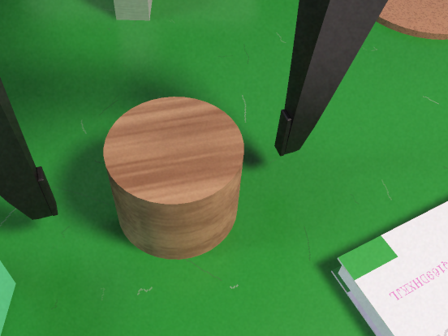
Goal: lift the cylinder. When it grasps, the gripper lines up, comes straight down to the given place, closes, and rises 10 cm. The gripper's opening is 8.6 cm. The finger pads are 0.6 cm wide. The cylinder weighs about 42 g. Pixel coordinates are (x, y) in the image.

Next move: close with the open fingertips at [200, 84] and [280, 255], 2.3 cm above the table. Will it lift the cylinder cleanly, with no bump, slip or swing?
No
